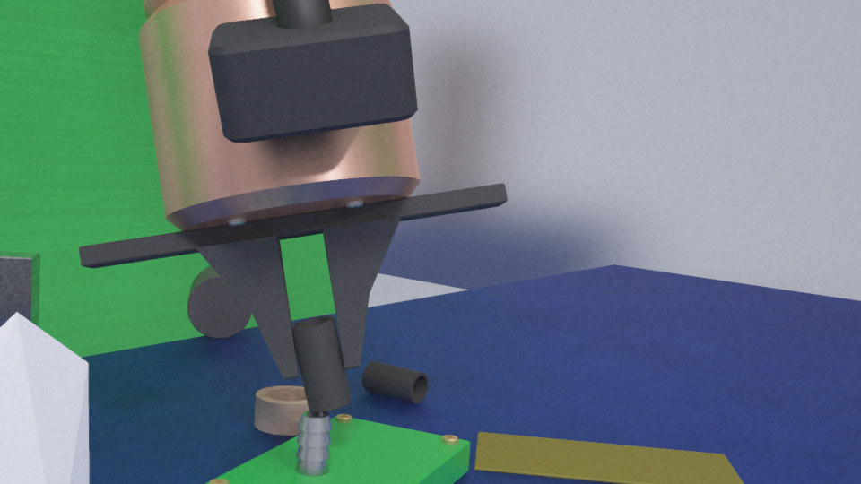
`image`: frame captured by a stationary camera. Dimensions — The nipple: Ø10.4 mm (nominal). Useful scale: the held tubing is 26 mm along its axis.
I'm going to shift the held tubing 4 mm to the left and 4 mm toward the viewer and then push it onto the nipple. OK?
No. Tilt the held tubing's rear end 14.9 degrees to the right, pivoting on its leading end. Then make that move, and guide it straight on.
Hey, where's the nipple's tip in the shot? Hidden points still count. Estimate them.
(315, 414)
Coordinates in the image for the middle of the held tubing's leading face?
(330, 404)
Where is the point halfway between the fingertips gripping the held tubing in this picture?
(322, 372)
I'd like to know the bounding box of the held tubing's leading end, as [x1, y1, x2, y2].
[308, 396, 351, 412]
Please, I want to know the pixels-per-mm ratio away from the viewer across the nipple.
1.0
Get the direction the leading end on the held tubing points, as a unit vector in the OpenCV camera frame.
[0.19, 0.97, 0.15]
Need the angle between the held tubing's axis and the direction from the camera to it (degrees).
73.5 degrees
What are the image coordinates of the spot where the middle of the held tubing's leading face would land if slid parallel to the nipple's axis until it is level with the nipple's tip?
(330, 410)
